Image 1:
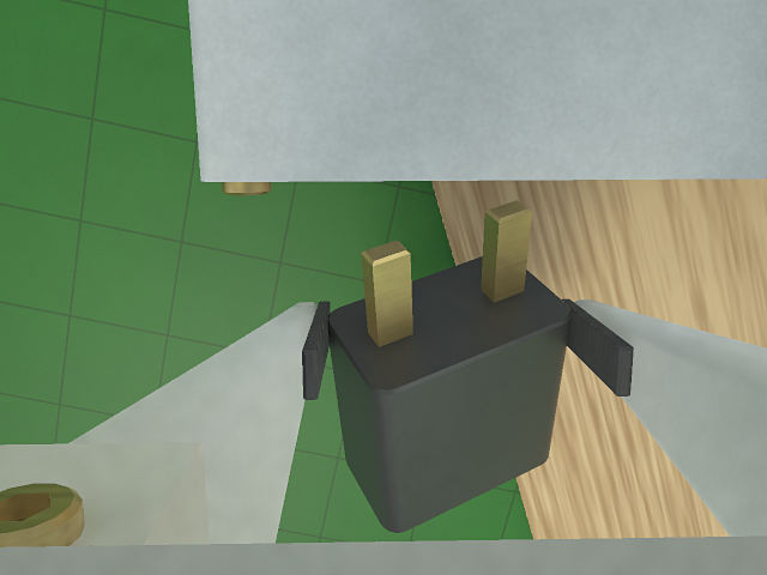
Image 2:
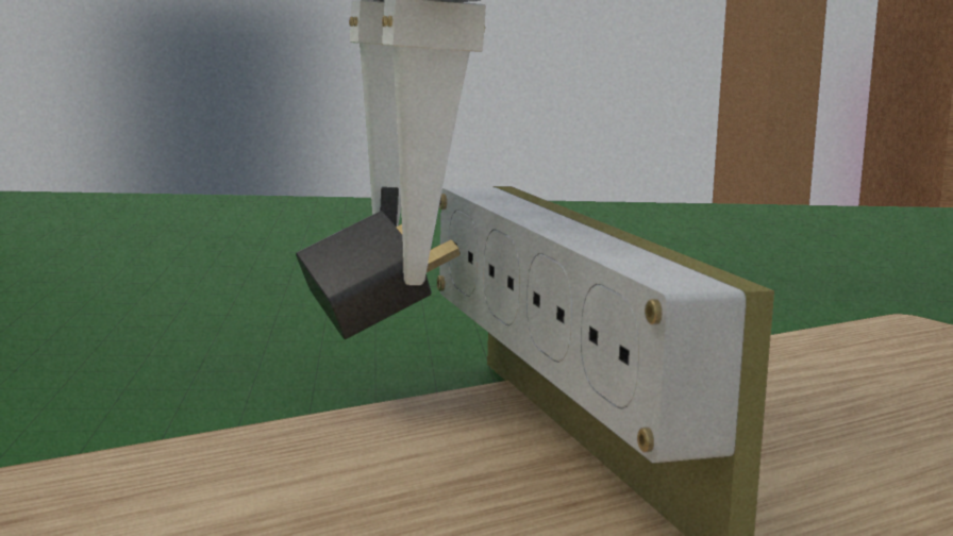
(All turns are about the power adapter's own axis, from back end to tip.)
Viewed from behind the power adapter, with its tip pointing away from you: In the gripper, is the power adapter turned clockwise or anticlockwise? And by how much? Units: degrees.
Clockwise, 26 deg
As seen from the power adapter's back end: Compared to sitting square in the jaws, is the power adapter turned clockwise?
Yes
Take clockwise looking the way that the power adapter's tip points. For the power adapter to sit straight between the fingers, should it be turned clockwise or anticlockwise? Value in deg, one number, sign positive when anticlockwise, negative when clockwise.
26
